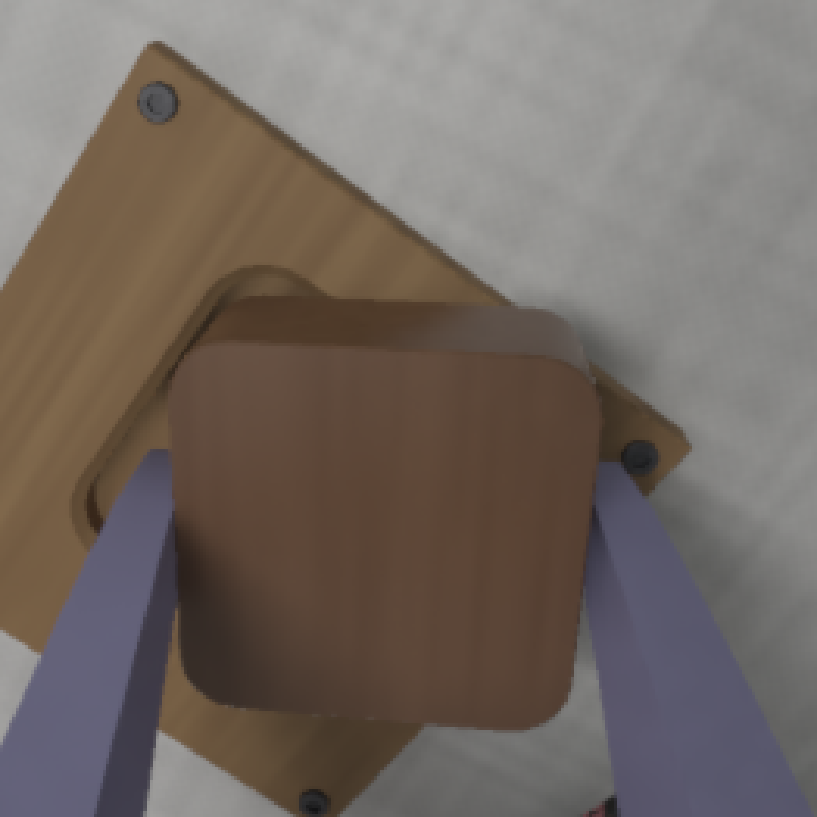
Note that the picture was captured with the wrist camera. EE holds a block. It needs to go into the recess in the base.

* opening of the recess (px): [297, 498]
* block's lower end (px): [388, 476]
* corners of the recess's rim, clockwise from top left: [249, 254], [549, 470], [337, 705], [62, 524]
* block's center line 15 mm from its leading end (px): [380, 518]
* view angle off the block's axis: 23°
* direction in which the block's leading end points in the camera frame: [0.13, -0.38, 0.92]
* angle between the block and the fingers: 18°
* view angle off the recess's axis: 26°
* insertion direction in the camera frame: [0.10, -0.39, 0.91]
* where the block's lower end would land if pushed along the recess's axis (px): [389, 466]

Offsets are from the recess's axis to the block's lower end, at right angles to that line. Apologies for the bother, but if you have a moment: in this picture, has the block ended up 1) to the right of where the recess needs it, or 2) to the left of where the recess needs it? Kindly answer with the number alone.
1

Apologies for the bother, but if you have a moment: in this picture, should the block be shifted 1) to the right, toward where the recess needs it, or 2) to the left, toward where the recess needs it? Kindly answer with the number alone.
2

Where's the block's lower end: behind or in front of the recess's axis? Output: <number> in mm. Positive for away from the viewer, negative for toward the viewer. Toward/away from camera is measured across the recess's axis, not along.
-8.6

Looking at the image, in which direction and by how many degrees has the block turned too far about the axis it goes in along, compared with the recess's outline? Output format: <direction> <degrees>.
counterclockwise 35
